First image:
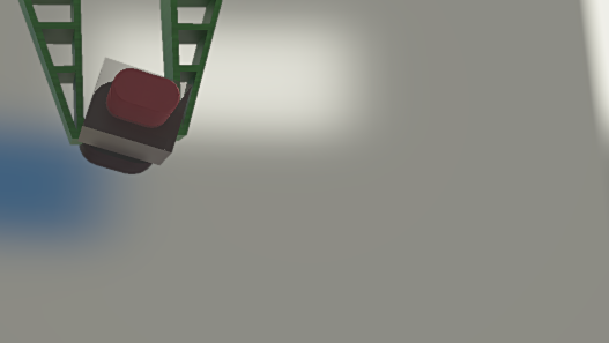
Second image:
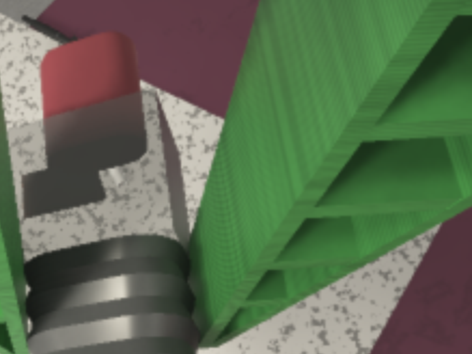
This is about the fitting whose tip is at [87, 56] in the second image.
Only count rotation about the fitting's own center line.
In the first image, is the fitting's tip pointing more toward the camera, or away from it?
toward
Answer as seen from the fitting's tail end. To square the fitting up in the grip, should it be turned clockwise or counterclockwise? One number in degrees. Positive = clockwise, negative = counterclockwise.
19
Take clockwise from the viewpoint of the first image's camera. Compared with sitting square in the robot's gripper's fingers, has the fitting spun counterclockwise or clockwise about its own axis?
clockwise
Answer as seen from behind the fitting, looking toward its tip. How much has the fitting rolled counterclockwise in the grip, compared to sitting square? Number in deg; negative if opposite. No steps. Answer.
19
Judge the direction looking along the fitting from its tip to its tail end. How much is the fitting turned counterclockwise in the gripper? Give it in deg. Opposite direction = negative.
-19
